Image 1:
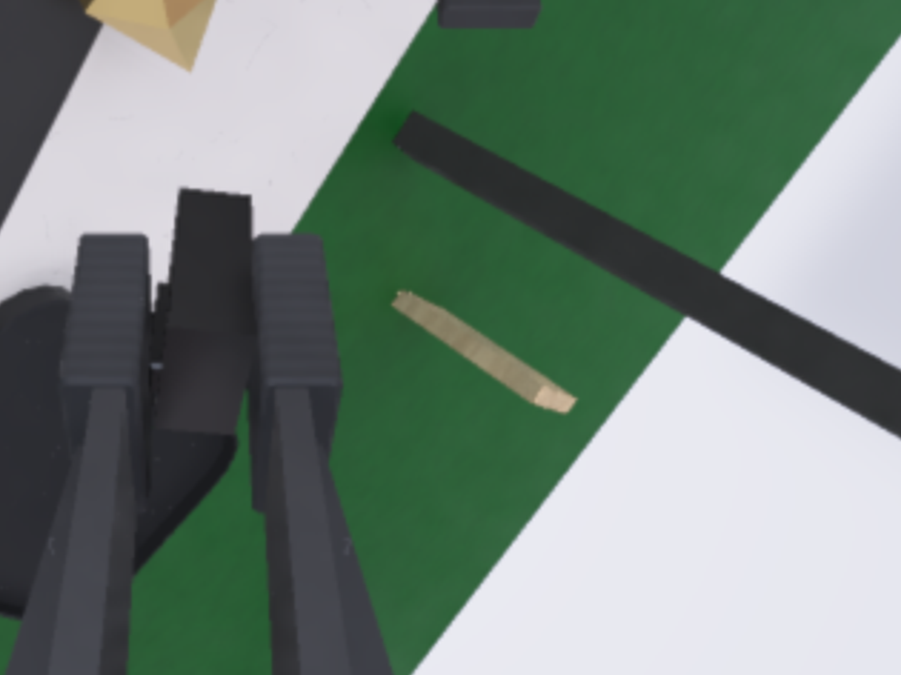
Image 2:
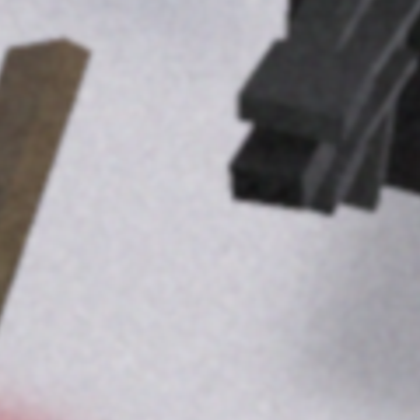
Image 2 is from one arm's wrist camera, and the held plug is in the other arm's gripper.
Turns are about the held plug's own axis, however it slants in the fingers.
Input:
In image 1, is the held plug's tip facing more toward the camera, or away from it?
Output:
away

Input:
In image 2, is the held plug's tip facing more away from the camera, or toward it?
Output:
toward

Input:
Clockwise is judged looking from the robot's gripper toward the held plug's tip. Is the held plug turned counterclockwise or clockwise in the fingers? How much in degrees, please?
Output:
clockwise, 6°
